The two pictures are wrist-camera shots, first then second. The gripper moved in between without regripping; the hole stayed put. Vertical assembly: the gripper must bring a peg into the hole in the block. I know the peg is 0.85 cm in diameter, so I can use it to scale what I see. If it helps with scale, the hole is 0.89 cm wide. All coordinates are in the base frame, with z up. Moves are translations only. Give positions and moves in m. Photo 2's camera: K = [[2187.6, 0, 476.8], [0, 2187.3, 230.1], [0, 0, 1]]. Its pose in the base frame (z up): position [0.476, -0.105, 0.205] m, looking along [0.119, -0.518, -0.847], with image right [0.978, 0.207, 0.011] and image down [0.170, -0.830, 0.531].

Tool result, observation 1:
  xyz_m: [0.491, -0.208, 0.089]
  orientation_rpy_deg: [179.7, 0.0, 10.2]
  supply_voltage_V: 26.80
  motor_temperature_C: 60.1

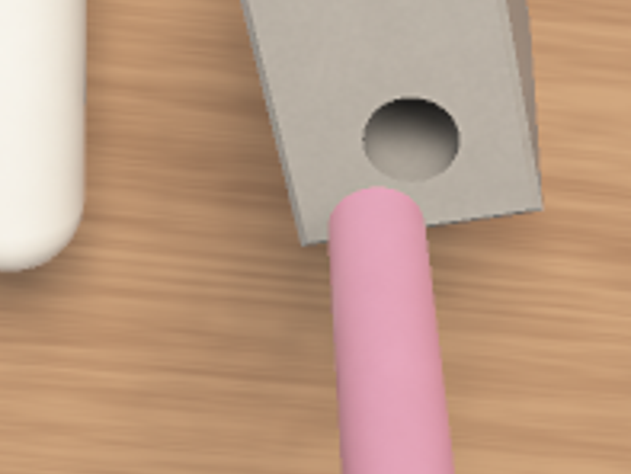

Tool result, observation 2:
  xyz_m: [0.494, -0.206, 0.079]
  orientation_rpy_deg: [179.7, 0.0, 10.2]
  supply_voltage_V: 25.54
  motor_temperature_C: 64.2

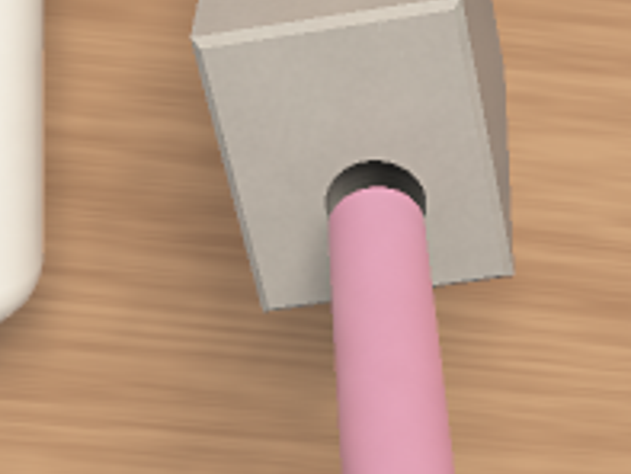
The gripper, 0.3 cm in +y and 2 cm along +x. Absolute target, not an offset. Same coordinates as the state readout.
[0.514, -0.203, 0.079]

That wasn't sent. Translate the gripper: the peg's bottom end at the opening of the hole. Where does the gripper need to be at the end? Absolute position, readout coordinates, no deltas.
[0.494, -0.205, 0.077]

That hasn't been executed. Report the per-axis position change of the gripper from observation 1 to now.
[0.003, 0.002, -0.010]
